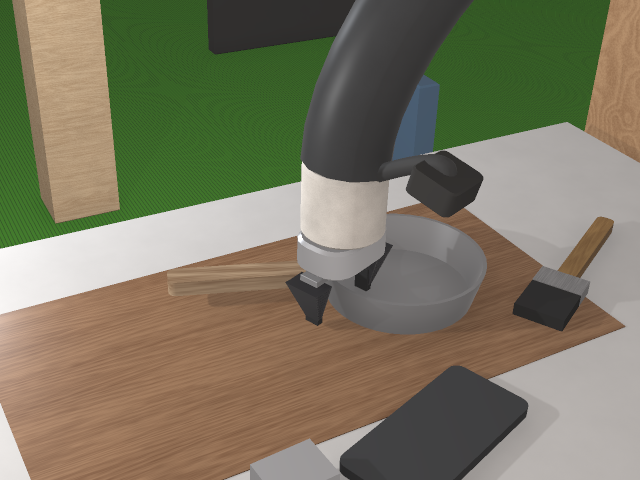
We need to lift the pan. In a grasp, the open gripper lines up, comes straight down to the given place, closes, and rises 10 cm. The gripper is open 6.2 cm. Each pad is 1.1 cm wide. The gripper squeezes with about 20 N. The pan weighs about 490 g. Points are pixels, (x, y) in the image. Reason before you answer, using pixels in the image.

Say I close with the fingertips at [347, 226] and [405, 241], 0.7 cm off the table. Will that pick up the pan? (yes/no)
Way in: a finger hits the pan at [414, 215].
Answer: no
